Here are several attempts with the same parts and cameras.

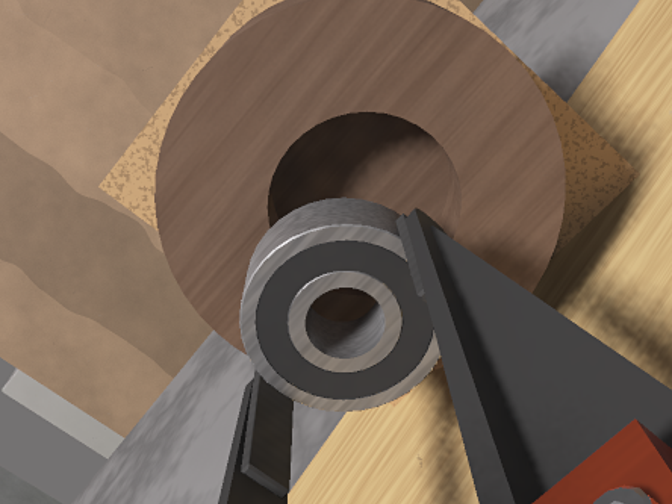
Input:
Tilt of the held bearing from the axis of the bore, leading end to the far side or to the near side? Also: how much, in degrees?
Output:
0°

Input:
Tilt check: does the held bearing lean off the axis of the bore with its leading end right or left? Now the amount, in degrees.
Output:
0°
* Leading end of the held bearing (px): [342, 289]
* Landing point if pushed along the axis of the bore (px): [341, 276]
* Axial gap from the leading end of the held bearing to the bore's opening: 7 mm

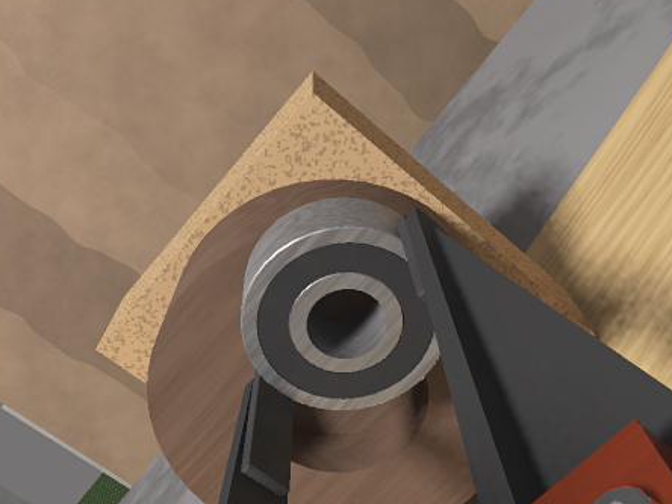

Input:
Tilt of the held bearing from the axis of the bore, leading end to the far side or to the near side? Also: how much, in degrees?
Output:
2° to the near side

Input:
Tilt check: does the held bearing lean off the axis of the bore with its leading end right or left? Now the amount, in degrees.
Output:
2° left
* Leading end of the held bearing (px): [340, 288]
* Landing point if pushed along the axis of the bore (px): [340, 283]
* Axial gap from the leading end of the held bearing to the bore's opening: 3 mm

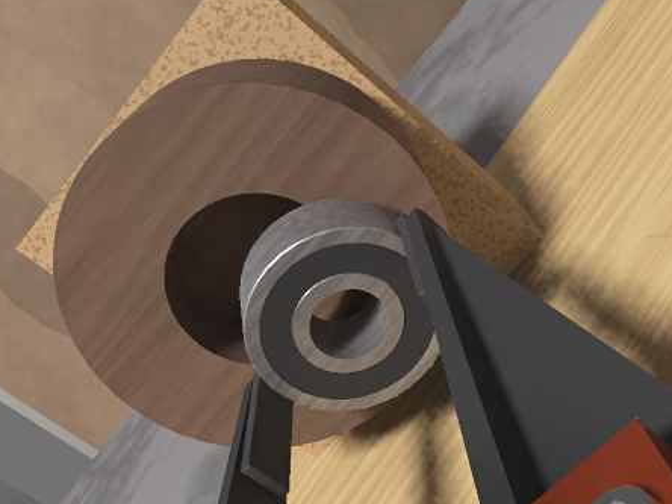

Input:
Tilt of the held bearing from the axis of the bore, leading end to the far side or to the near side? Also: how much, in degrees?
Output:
1° to the near side

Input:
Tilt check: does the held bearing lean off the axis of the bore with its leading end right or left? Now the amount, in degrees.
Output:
8° left
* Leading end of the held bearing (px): [336, 288]
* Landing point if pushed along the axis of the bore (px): [335, 281]
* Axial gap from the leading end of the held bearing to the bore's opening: 4 mm

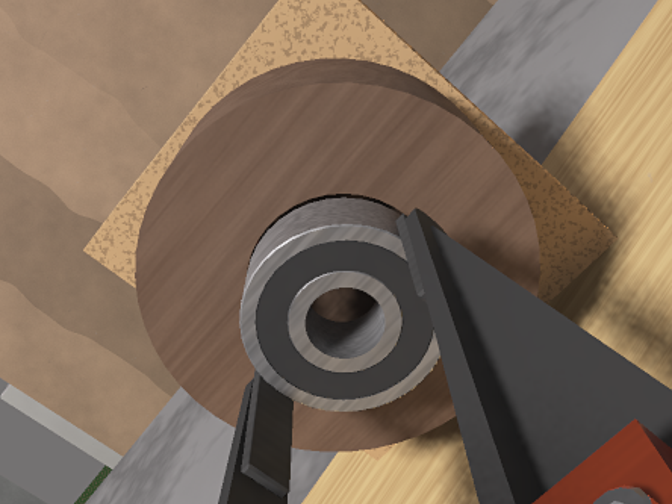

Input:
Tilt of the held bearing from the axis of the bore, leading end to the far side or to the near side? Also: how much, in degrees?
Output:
0°

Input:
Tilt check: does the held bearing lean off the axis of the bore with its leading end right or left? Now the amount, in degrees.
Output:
0°
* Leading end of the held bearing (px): [342, 289]
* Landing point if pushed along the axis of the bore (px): [341, 284]
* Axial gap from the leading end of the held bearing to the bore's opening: 2 mm
